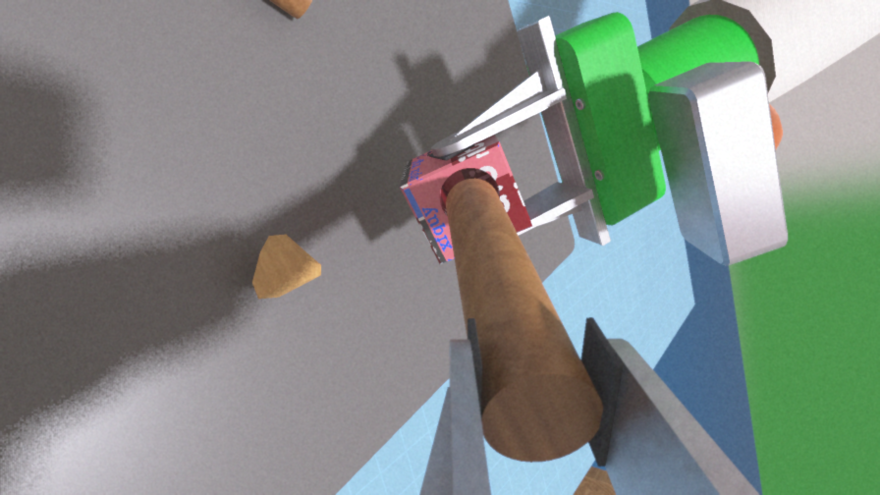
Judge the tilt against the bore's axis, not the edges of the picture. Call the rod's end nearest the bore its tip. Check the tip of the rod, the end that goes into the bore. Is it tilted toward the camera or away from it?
Toward the camera
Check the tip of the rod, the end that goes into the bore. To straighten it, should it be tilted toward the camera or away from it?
Away from it
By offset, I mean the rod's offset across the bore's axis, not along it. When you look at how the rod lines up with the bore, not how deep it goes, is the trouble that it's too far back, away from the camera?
No
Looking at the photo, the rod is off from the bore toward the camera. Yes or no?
Yes
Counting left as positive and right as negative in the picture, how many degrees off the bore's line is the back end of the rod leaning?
-2°
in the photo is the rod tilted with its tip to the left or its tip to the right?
left
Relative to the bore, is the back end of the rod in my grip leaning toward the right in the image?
Yes
